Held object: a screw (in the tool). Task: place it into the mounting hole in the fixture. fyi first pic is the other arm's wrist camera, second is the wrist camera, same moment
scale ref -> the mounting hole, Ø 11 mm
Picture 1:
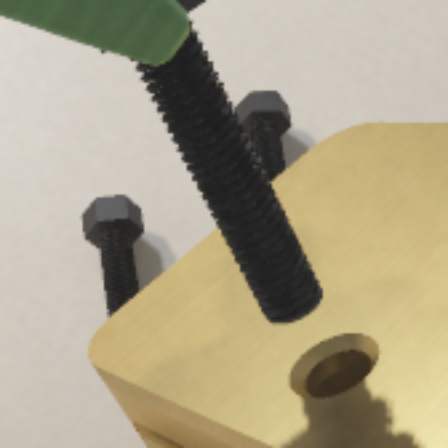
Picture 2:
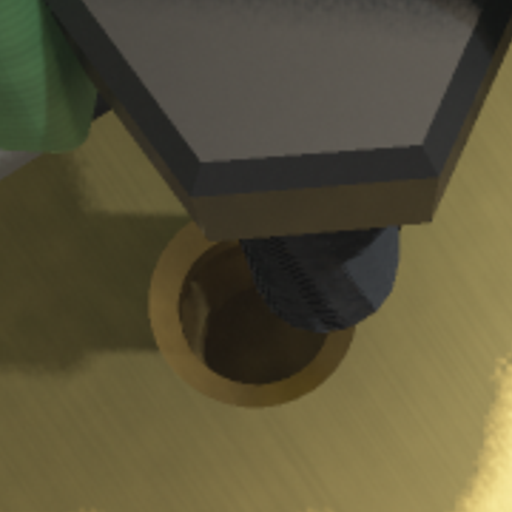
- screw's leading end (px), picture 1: (294, 305)
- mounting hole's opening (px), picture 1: (333, 365)
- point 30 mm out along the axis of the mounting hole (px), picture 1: (253, 203)
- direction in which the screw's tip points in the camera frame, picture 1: [0.41, 0.83, 0.38]
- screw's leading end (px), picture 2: (323, 260)
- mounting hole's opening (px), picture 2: (254, 305)
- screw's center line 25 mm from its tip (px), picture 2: (314, 174)
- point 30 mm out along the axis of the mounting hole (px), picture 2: (222, 218)
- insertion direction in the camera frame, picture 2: [-0.13, 0.01, 0.99]
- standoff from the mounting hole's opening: 9.5 mm
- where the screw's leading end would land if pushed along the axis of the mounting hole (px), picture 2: (326, 284)
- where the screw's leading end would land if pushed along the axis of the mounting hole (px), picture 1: (318, 351)
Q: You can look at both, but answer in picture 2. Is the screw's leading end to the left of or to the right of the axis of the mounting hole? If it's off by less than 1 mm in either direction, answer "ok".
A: right
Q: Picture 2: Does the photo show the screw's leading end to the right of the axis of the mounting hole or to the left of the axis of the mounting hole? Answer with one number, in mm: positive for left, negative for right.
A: -5.1
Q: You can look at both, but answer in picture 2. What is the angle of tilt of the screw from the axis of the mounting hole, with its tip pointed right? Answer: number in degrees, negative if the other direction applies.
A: 0
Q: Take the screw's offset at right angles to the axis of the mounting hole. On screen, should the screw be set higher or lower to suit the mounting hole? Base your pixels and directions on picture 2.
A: lower
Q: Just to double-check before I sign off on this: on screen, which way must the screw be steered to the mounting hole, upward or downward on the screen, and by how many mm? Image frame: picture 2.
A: Downward, 1.6 mm
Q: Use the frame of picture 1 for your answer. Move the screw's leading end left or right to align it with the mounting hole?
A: right
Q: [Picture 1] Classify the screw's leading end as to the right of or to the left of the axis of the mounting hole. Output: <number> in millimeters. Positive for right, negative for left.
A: -1.2
